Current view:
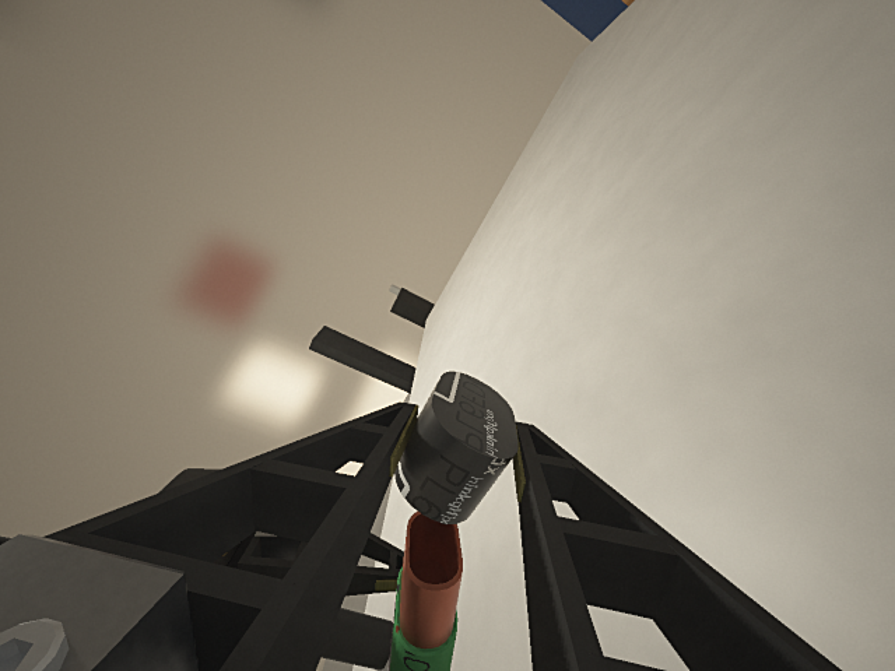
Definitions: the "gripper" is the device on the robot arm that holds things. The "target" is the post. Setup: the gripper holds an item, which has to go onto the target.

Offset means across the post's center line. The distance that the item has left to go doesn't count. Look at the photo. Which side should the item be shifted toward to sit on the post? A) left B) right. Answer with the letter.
B
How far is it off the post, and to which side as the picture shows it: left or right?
1.3 mm to the left
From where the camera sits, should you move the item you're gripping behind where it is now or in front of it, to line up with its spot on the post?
Behind
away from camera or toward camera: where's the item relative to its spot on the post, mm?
toward camera, 4.8 mm
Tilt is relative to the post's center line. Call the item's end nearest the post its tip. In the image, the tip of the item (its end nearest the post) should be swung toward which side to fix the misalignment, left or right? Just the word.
right
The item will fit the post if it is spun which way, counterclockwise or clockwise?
counterclockwise
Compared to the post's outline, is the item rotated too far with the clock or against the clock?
with
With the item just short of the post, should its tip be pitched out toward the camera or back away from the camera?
Out toward the camera
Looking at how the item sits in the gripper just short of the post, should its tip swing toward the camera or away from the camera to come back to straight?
Its tip should swing 3.3° toward the camera.
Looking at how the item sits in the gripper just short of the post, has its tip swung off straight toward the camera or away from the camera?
Its tip has swung 3.3° away from the camera.
